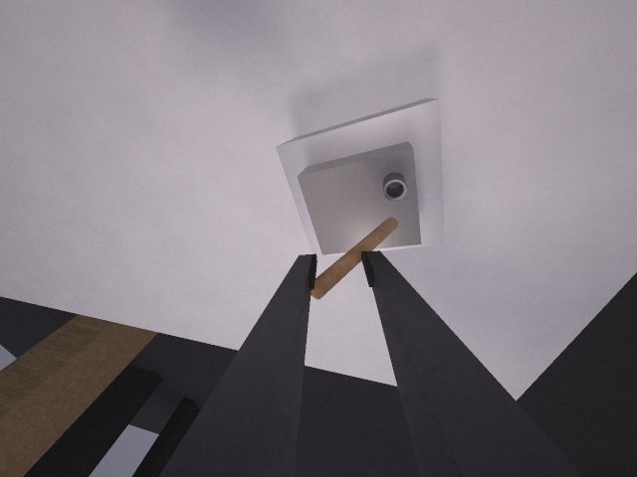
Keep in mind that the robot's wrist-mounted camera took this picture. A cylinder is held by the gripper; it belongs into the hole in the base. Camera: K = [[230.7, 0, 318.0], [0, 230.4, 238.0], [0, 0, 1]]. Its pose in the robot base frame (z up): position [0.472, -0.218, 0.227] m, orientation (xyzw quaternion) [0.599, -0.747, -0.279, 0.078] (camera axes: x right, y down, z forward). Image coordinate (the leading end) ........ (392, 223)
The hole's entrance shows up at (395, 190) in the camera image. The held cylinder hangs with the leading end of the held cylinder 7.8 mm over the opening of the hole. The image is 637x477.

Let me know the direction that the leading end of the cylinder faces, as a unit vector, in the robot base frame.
[-0.06, -0.49, -0.87]
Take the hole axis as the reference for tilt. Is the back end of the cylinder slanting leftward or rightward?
It slants leftward.
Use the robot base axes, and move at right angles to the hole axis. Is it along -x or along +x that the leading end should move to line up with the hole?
+x
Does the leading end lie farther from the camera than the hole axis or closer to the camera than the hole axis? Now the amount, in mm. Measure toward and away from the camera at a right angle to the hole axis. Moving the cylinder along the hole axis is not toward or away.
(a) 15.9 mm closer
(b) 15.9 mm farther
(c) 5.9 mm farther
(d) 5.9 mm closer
b
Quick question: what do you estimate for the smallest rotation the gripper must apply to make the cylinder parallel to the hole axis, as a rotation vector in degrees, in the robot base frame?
[29, -3, 0]
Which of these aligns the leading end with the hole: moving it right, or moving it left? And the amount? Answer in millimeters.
3.8 mm right
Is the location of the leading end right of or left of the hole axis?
Left
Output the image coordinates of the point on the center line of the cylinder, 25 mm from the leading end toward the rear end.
(368, 244)
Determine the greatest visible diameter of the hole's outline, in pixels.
17
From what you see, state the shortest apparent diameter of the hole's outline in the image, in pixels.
15
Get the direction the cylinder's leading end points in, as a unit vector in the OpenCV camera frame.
[0.66, -0.46, 0.59]
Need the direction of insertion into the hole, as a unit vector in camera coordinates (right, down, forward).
[0.22, -0.51, 0.83]
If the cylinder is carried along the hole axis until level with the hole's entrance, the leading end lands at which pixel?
(391, 217)
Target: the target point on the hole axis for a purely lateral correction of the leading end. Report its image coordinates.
(395, 195)
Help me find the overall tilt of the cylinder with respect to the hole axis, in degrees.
29
